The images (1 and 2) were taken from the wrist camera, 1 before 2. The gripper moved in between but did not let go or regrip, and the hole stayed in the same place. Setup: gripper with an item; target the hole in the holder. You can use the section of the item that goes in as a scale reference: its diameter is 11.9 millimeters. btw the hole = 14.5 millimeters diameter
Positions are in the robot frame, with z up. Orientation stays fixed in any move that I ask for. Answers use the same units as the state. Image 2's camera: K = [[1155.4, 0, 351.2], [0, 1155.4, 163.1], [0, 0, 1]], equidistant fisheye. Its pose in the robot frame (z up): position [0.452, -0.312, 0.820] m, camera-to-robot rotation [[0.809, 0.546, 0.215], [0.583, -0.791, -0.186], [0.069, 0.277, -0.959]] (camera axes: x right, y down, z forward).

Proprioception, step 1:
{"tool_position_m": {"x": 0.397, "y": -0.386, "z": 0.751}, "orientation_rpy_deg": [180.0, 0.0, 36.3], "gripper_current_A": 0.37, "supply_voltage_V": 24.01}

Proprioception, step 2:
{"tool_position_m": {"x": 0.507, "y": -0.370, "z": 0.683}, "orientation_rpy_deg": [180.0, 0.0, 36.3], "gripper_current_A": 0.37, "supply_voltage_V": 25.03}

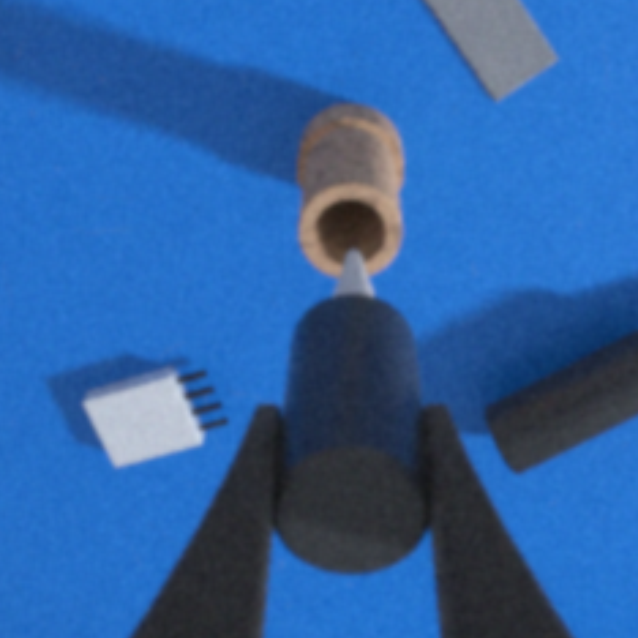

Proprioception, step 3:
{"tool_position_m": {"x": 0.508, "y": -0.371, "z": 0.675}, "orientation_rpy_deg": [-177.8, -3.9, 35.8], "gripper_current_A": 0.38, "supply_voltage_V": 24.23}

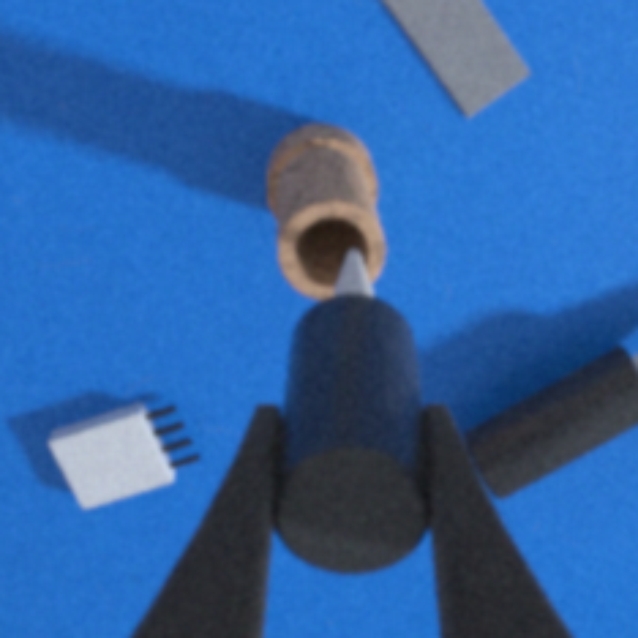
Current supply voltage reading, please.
24.23 V
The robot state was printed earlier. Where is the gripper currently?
{"x": 0.508, "y": -0.371, "z": 0.675}
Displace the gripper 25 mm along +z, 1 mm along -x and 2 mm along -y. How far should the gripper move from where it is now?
{"x": -0.001, "y": -0.002, "z": 0.025}
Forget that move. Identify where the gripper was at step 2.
{"x": 0.507, "y": -0.370, "z": 0.683}
